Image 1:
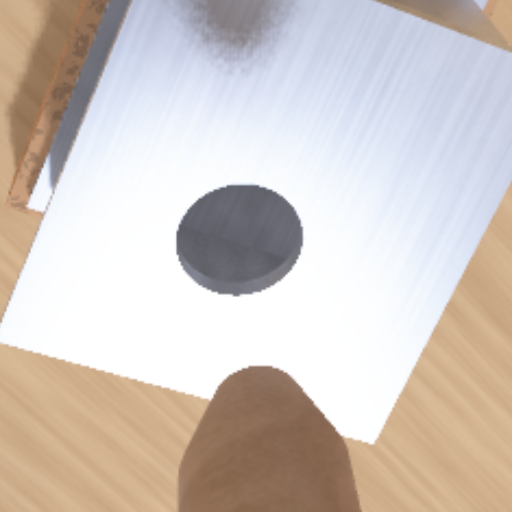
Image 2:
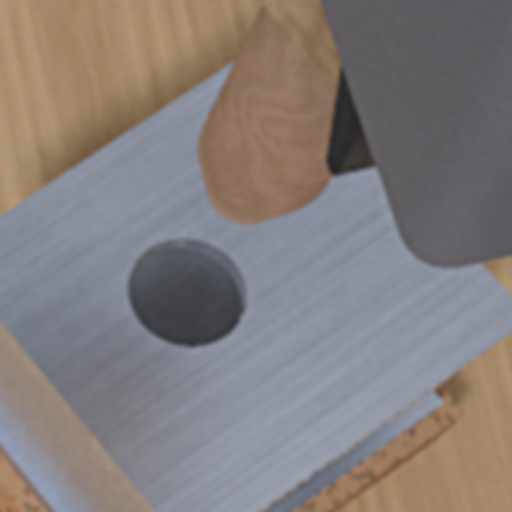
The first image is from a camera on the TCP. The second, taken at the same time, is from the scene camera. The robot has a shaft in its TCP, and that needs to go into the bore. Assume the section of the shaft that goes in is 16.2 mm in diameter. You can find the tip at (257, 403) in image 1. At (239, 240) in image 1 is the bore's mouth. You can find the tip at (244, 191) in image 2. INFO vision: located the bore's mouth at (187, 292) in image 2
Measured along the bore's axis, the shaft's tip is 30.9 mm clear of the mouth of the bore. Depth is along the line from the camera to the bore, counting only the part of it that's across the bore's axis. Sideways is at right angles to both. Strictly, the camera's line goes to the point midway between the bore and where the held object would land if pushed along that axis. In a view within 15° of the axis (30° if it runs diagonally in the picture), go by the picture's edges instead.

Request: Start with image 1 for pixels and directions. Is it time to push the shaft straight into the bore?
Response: Yes. It's lined up and straight, so guide it straight in.
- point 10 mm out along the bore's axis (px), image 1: (244, 285)
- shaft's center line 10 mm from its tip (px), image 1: (265, 476)
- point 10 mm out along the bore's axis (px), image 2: (204, 262)
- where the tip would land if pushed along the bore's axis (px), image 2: (187, 291)
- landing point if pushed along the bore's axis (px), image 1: (239, 240)
